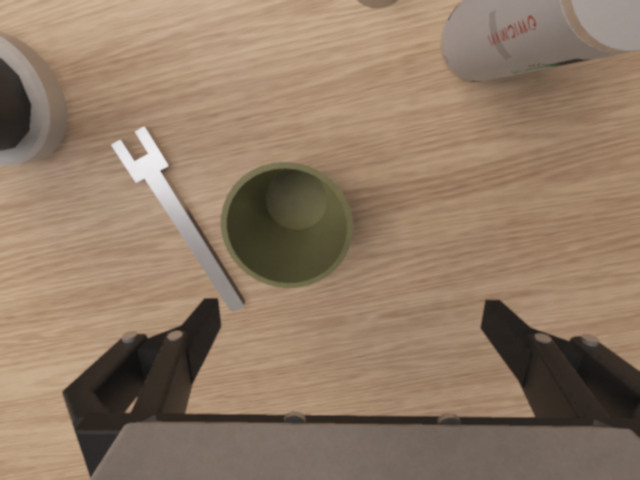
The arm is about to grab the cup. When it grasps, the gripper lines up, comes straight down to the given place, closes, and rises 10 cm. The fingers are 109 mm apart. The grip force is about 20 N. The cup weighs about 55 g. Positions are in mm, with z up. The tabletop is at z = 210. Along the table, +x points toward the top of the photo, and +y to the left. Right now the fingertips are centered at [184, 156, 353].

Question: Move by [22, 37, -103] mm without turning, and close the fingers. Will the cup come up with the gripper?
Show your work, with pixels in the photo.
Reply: Open fingertips: [206, 202] and [367, 202]
Their height above the table: 40 mm
Way in: clear.
The fingers overlap it by 35 mm from their tips.
Width at the pads: 77 mm
Once gripped, the pads press on it head-on.
Weight: about 55 g
Center of mass: [292, 211], 7 mm horizontally from the middle of where it's gripped
The pads can hold that.
Answer: Yes
